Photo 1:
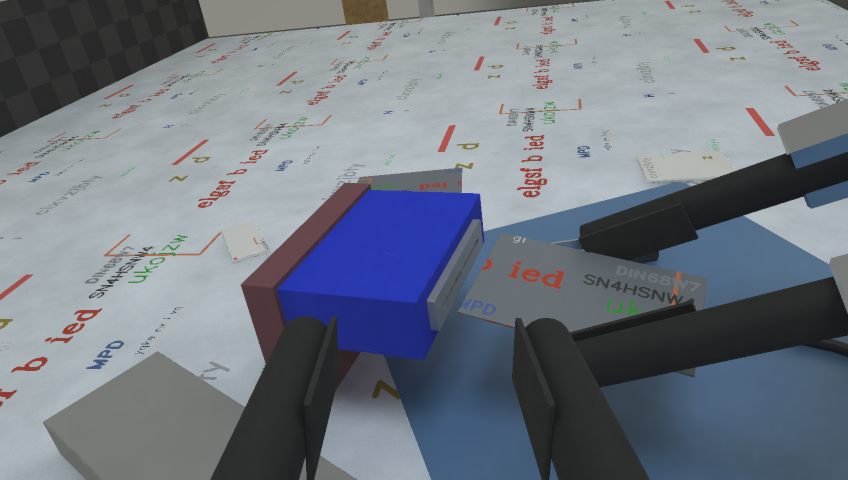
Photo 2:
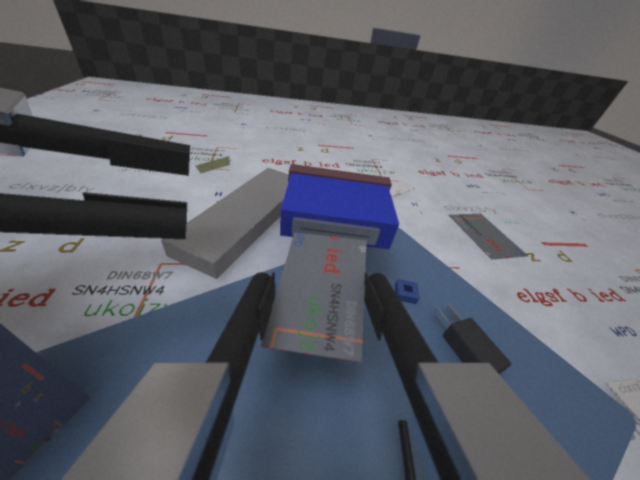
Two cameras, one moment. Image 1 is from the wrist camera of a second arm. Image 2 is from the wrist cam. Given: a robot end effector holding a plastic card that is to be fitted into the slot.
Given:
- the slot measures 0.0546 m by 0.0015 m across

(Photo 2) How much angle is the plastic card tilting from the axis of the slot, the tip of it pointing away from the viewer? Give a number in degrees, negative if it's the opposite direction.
-7
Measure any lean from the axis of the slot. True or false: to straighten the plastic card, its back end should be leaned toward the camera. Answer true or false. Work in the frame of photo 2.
true
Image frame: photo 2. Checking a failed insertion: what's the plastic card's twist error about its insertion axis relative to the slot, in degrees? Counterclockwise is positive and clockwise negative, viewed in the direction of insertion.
6°
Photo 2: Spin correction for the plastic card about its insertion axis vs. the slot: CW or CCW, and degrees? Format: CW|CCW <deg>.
CW 6
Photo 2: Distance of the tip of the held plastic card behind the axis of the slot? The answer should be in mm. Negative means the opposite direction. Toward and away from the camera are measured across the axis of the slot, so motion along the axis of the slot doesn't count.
-5
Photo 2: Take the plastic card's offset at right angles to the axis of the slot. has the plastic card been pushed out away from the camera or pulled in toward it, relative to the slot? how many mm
pulled in toward the camera, 5 mm
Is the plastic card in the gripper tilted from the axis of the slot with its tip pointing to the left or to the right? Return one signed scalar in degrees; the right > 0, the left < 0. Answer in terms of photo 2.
6
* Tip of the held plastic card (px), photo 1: [481, 270]
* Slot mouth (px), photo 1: [461, 270]
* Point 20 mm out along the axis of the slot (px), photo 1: [507, 274]
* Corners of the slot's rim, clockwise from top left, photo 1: [477, 238], [477, 241], [442, 307], [442, 304]
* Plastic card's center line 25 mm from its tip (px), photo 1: [539, 284]
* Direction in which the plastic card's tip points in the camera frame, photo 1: [-0.92, -0.21, 0.34]
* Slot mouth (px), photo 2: [335, 232]
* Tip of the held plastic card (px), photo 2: [329, 236]
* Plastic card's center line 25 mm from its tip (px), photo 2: [325, 263]
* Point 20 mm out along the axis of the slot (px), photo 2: [334, 250]
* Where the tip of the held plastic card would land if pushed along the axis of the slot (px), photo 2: [330, 228]
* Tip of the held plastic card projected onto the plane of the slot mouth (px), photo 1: [457, 268]
